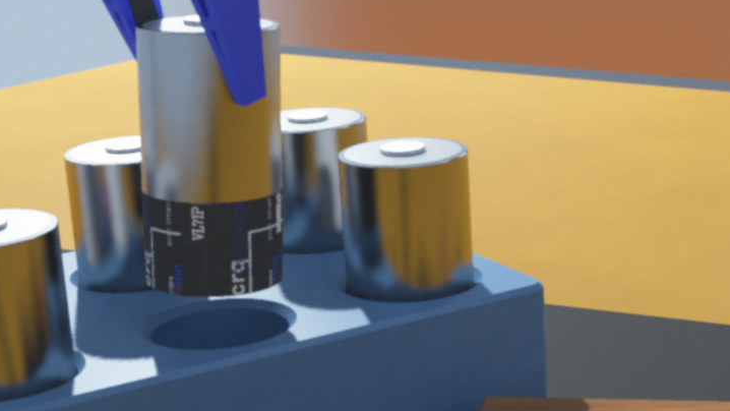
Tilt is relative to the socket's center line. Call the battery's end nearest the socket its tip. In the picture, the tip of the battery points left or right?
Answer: left
